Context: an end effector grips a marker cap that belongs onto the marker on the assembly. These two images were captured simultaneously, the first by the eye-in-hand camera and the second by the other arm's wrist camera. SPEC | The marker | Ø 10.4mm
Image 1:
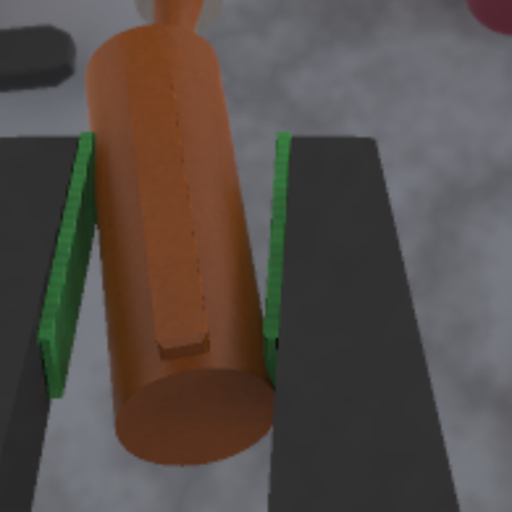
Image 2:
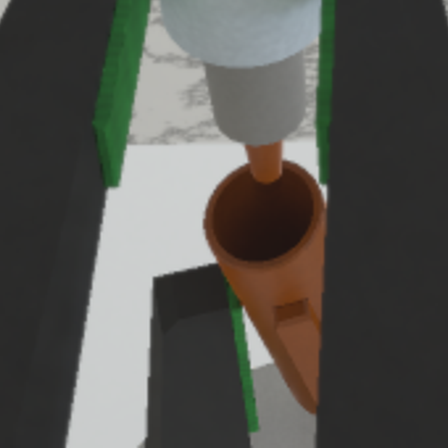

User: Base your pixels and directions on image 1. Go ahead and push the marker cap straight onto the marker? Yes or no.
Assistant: No. Tilt the marker cap's tail end 12 degrees to the left and 5 degrees nearer to the camera, pivoting on its leading end. Move the marker cap 1.4 mm to the right and 1.3 mm further from the camera. Then push it straight on.
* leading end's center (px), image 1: [152, 72]
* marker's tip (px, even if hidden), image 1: [169, 56]
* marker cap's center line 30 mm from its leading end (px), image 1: [184, 322]
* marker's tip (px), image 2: [267, 170]
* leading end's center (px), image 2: [262, 212]
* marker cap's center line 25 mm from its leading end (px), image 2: [313, 314]
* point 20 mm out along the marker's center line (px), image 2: [280, 285]
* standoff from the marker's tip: 4.6 mm
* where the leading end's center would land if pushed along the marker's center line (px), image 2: [259, 185]
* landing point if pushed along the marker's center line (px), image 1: [157, 43]
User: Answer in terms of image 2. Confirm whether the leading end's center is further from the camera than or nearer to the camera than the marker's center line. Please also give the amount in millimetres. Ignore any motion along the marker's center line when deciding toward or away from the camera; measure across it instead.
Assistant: nearer, 1.7 mm
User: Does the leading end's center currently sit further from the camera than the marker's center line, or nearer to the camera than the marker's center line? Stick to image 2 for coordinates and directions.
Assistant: nearer
